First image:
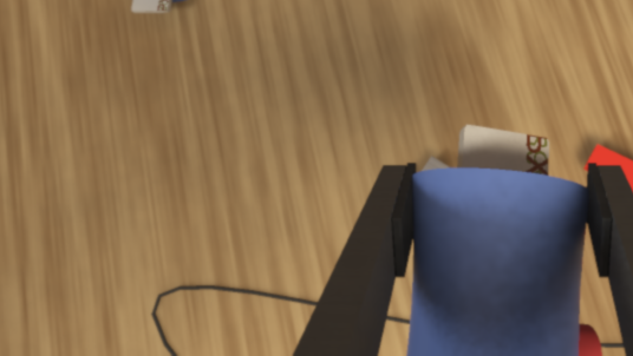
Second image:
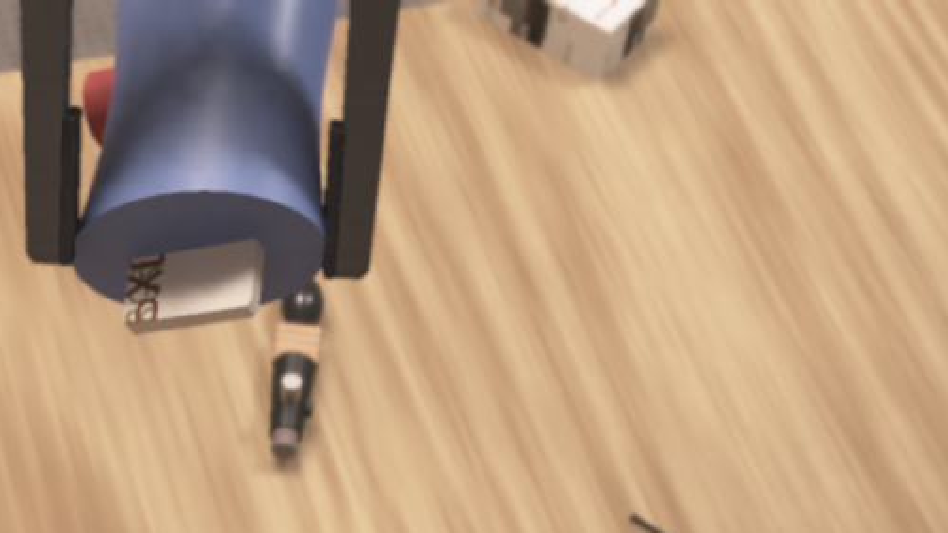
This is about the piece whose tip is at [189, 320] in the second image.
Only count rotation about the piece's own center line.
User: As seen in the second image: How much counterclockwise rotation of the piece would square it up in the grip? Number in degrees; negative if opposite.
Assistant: -23
